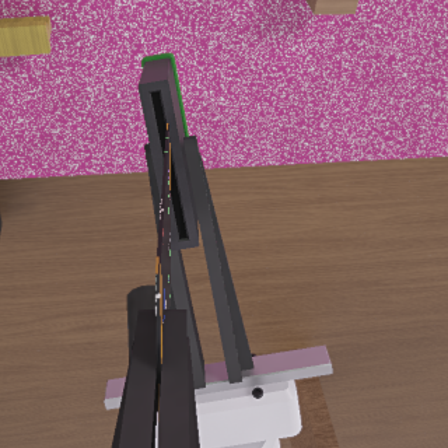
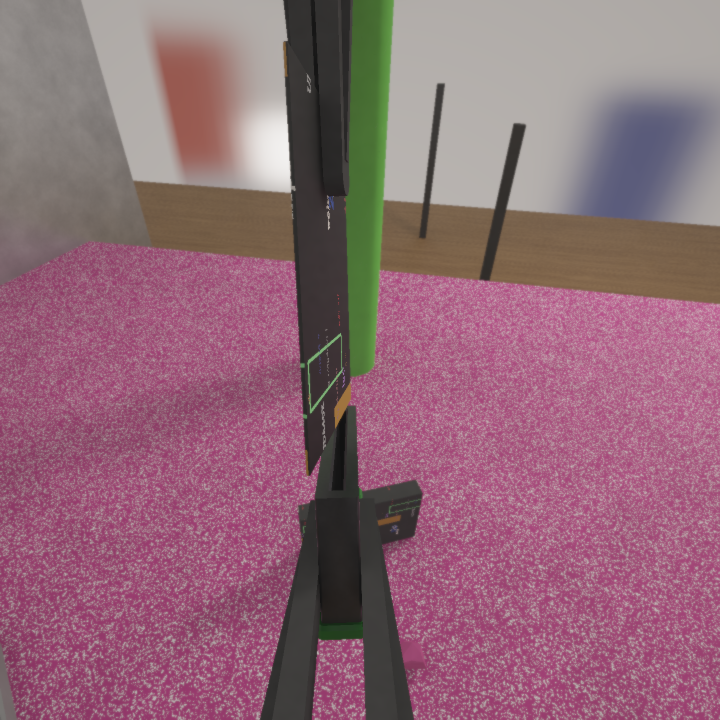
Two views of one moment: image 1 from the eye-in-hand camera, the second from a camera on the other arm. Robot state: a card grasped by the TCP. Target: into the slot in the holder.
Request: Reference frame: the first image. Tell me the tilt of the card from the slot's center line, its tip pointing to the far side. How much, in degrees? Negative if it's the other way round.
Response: 0

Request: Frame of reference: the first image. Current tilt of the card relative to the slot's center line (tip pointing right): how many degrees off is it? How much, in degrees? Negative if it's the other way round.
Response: 0

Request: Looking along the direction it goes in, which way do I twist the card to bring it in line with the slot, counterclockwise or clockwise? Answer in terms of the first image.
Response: Twist it 10° counterclockwise.

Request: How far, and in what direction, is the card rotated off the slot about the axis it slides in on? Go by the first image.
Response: 10 degrees clockwise

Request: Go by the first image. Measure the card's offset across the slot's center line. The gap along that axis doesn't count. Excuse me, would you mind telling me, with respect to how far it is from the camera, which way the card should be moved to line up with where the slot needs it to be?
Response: Nearer the camera

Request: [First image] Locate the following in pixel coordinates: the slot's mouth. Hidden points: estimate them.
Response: (169, 168)

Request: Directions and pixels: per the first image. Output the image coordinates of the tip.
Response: (168, 198)

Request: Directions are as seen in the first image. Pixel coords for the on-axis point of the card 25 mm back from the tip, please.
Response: (167, 236)

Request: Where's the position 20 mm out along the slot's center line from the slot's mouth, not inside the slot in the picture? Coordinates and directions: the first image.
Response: (168, 194)

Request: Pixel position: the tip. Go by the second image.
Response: (333, 429)

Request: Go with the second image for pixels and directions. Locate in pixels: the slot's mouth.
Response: (340, 440)

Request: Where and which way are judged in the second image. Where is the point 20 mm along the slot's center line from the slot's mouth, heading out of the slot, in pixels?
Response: (338, 378)

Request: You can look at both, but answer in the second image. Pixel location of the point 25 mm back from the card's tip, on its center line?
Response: (330, 344)

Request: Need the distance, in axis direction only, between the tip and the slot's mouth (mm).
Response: 7.1

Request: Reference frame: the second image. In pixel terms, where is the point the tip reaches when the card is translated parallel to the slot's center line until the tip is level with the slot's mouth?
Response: (334, 451)

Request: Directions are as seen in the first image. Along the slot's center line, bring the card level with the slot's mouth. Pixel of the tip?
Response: (169, 189)
